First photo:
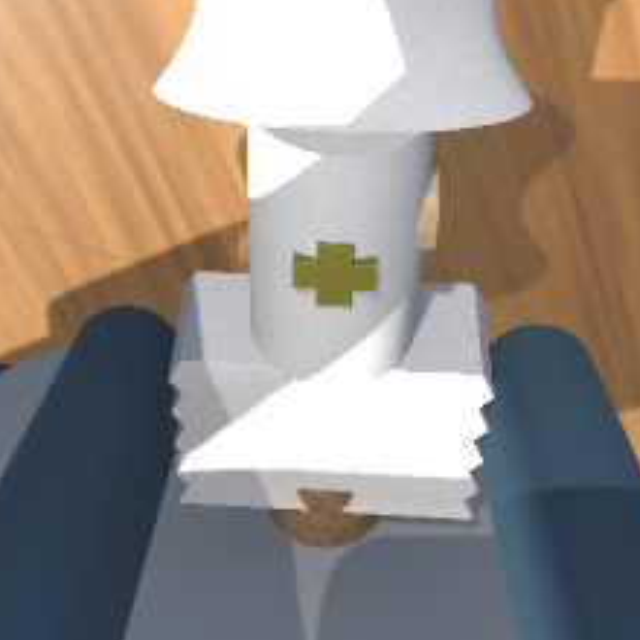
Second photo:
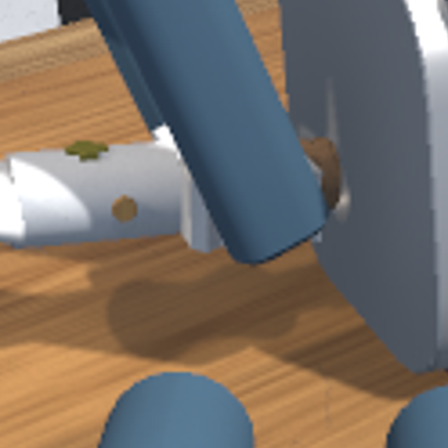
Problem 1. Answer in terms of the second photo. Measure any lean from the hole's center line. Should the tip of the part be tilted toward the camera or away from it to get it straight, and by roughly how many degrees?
Toward the camera, 2°

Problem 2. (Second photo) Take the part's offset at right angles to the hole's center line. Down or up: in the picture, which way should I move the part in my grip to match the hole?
down

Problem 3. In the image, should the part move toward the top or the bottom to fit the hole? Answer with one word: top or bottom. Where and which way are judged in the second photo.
bottom

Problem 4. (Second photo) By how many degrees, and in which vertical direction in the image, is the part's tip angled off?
5° down

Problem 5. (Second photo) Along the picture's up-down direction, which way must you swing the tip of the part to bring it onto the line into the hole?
Upward

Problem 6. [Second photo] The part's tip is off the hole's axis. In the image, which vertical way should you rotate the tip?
Up
